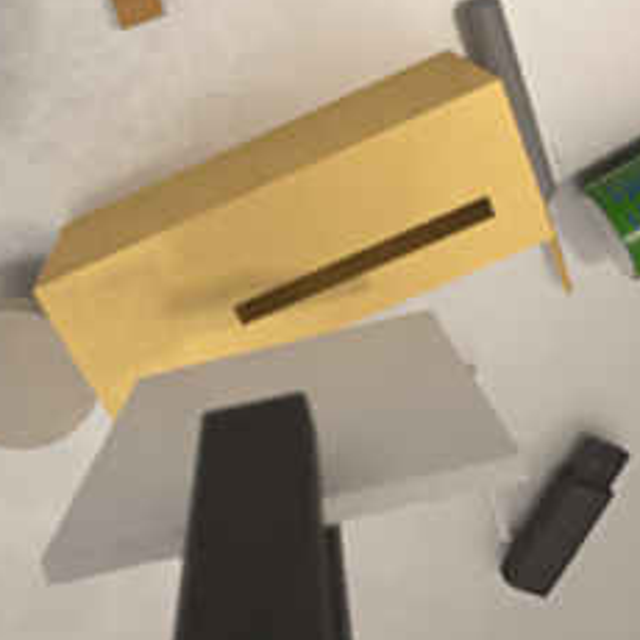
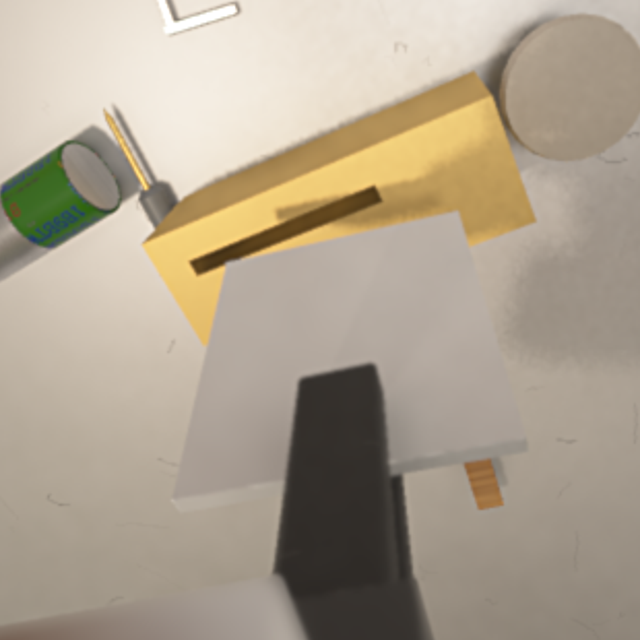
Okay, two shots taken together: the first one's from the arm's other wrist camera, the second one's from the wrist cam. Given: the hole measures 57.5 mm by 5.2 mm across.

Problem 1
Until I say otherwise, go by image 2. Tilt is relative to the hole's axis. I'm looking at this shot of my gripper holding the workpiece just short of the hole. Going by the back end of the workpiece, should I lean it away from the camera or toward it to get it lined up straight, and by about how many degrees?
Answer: Toward the camera, 9°

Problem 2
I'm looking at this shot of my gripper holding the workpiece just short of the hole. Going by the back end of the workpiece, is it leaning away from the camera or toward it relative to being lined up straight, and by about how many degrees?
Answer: Away from the camera, 9°
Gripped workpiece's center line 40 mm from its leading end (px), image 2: (343, 361)
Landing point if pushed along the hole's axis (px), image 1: (275, 297)

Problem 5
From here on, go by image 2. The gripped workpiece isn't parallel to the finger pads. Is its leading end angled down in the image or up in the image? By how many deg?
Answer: Up, 12°
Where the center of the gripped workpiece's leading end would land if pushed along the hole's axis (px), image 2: (348, 207)
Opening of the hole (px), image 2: (282, 232)
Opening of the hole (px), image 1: (362, 262)
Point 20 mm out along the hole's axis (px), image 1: (379, 301)

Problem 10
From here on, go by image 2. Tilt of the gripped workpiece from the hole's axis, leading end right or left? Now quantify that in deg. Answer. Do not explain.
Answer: Left, 8°
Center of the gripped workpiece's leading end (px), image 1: (284, 351)
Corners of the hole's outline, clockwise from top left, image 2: (188, 261), (375, 184), (383, 201), (197, 276)
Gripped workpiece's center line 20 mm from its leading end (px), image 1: (283, 387)

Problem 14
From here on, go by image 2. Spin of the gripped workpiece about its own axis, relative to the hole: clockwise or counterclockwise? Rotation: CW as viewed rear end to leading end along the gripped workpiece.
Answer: Clockwise

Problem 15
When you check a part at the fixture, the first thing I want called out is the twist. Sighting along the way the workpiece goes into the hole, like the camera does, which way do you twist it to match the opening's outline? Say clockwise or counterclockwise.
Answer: counterclockwise
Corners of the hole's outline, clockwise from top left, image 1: (232, 306), (488, 194), (496, 216), (242, 326)

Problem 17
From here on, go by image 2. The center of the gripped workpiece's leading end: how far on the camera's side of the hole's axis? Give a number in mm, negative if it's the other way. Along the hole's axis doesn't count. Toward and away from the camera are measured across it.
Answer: 13

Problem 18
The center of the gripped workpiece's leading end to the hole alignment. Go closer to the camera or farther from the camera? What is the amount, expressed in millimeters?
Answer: Farther, 13 mm
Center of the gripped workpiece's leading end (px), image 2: (341, 242)
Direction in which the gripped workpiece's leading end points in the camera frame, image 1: [0.02, -0.19, 0.98]
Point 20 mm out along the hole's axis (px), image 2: (270, 262)
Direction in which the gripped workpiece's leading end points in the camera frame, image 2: [-0.02, -0.58, 0.82]
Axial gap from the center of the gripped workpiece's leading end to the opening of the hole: 25 mm
